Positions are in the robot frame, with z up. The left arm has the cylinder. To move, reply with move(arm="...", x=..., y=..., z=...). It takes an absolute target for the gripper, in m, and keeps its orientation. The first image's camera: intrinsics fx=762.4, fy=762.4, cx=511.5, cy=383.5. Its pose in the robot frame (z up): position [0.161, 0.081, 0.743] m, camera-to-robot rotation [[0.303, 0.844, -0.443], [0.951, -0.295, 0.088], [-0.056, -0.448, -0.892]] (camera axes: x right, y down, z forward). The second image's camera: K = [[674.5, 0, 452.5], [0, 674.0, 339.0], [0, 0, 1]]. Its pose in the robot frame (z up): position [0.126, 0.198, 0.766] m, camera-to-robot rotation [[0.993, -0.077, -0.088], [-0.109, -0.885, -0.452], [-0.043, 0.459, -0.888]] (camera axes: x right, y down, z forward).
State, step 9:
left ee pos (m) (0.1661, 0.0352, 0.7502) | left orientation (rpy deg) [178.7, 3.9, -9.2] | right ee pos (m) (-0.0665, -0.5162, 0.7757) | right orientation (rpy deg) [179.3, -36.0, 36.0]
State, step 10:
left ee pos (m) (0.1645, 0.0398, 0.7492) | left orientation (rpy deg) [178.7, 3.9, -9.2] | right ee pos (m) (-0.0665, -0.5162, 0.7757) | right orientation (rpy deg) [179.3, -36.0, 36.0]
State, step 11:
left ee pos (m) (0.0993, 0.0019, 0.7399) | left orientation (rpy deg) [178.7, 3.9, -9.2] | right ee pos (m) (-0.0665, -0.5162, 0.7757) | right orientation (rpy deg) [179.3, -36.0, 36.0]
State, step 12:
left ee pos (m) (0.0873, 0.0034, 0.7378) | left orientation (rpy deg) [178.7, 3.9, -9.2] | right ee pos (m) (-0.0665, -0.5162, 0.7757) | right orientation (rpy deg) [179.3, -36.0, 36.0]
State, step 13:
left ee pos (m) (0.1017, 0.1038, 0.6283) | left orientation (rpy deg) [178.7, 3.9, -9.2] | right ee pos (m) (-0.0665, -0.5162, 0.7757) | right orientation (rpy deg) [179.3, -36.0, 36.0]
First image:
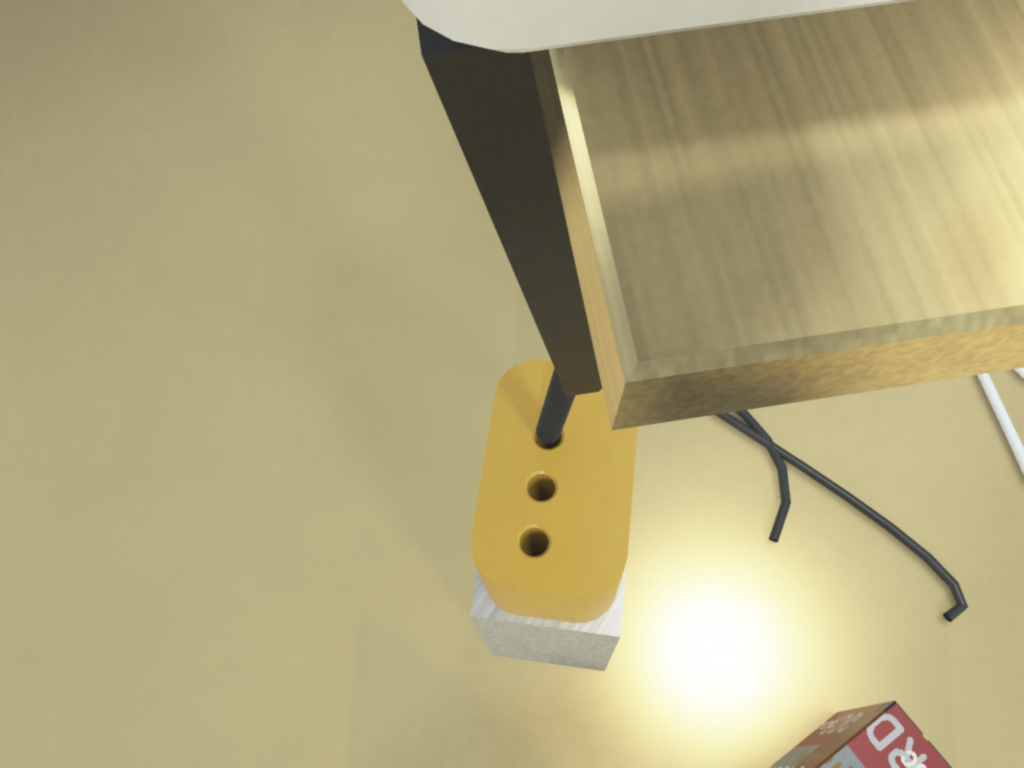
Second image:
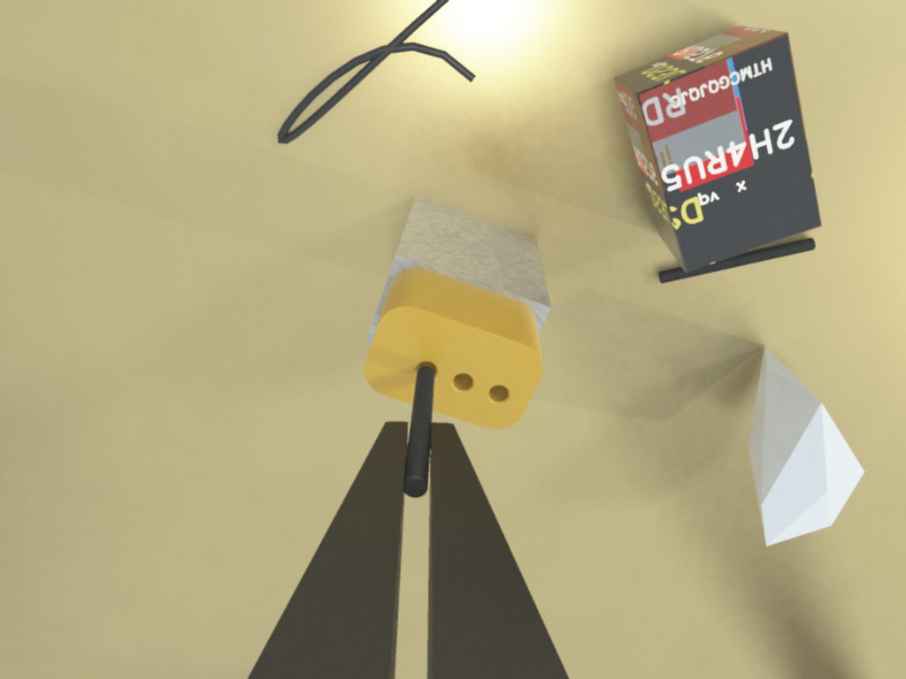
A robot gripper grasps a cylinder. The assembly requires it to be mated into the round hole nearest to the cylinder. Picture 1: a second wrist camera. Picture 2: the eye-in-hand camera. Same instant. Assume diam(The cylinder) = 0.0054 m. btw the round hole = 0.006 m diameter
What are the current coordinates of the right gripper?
(-0.0665, -0.5162, 0.7757)
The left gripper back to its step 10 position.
move(arm="left", x=0.1645, y=0.0398, z=0.7492)
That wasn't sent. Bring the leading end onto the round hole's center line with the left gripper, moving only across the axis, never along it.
move(arm="left", x=0.1017, y=0.1038, z=0.6283)
